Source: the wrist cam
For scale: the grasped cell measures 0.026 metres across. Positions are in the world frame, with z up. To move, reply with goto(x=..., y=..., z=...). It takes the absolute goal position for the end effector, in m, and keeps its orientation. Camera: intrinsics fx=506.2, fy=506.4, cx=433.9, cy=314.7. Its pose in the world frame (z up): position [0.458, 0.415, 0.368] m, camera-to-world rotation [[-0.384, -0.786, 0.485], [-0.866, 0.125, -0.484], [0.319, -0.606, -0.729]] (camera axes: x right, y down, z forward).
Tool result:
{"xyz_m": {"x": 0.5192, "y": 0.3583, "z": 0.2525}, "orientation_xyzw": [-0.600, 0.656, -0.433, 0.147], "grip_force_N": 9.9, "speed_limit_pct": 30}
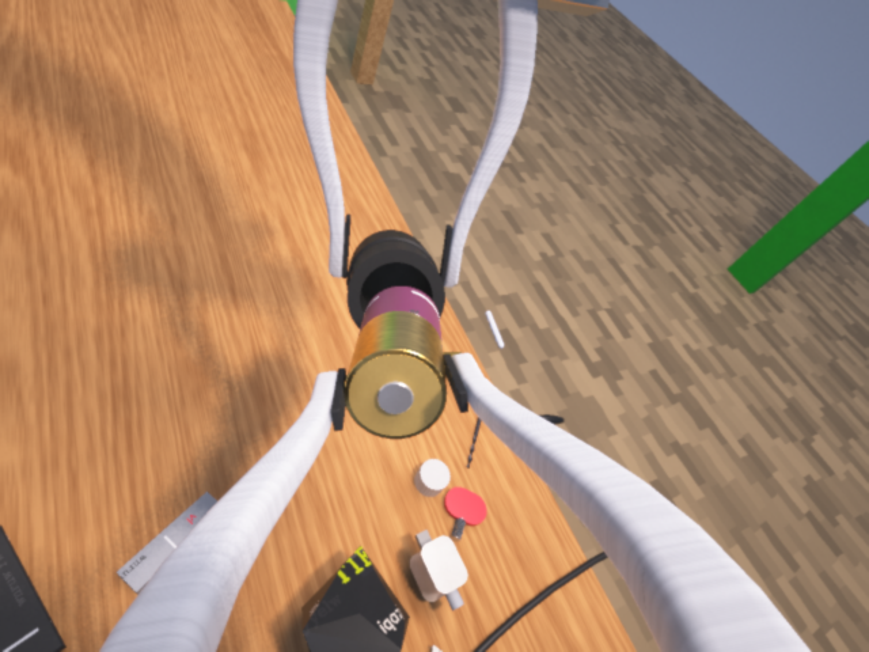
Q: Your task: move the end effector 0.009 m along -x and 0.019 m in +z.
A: goto(x=0.5102, y=0.3583, z=0.2715)
